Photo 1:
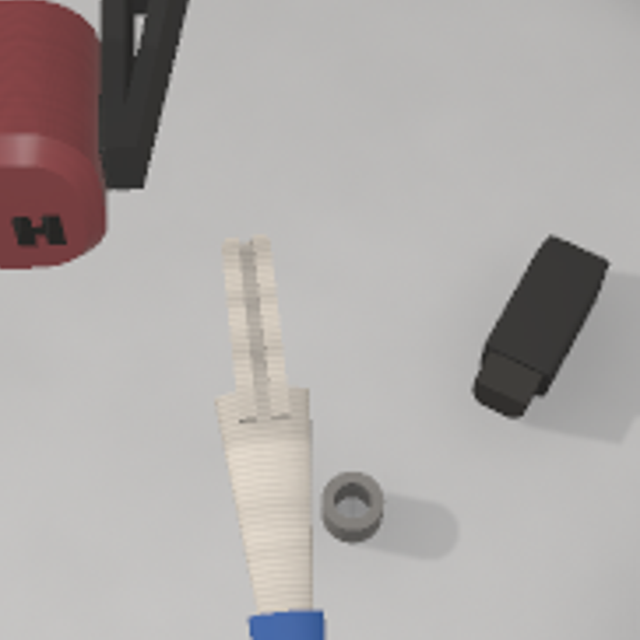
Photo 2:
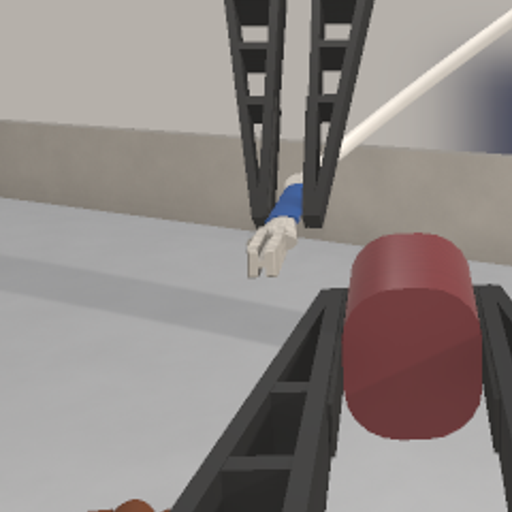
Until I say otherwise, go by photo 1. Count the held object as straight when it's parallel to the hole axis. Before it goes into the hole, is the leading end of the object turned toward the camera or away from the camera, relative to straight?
toward
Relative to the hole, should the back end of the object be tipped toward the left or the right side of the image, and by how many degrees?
Toward the left side, 4 degrees
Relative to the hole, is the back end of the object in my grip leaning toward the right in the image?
Yes
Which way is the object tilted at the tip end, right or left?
Left
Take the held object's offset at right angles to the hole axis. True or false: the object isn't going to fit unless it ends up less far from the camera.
False
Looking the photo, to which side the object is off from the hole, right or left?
Right
